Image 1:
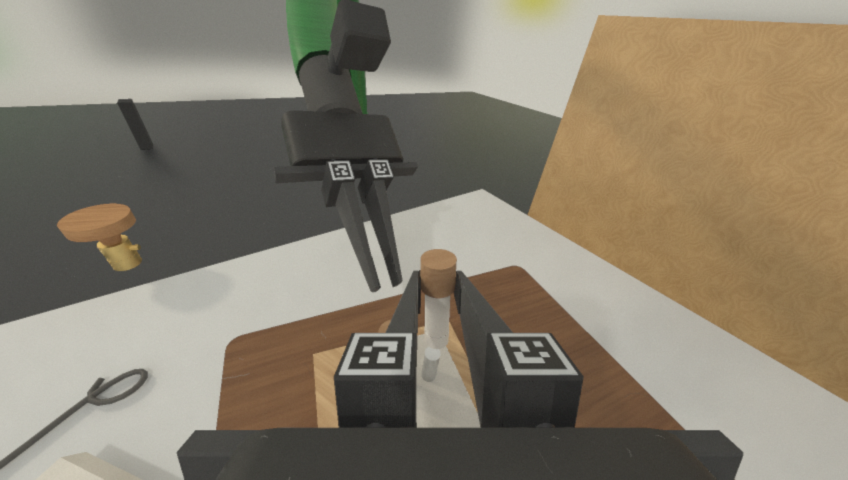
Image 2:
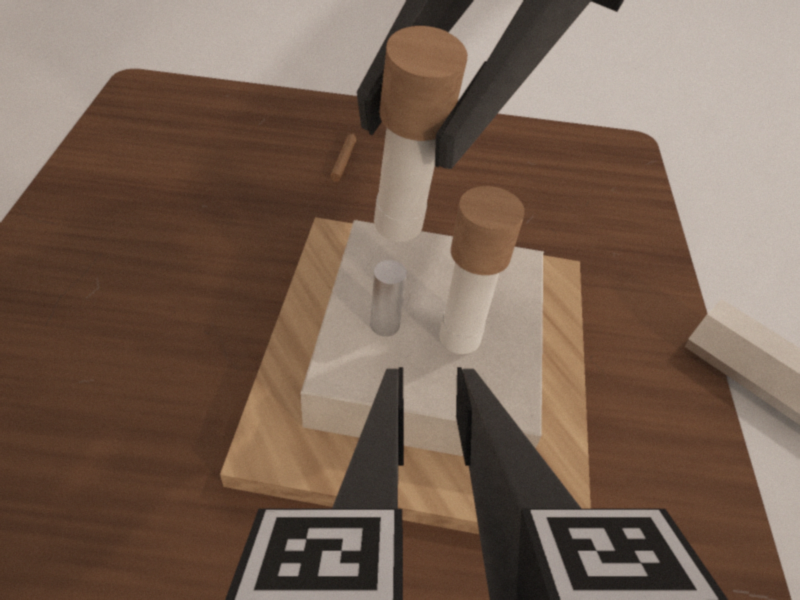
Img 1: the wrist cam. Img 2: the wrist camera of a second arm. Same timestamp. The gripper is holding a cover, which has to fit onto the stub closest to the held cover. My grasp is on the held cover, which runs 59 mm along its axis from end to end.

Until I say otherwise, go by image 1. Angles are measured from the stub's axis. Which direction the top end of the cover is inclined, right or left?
It is inclined to the left.
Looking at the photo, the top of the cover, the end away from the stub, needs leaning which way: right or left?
right
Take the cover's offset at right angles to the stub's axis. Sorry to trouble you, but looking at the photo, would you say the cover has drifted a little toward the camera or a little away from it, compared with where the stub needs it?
toward
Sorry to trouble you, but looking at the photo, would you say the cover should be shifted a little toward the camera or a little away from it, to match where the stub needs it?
away
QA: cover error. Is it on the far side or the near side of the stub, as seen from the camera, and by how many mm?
Near side, 2.5 mm
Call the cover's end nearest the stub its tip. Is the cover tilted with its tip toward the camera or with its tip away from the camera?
It's tilted 5° with its tip toward the camera.
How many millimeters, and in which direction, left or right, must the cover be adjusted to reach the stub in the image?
0.8 mm, left
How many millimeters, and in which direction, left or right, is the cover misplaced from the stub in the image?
0.8 mm, right
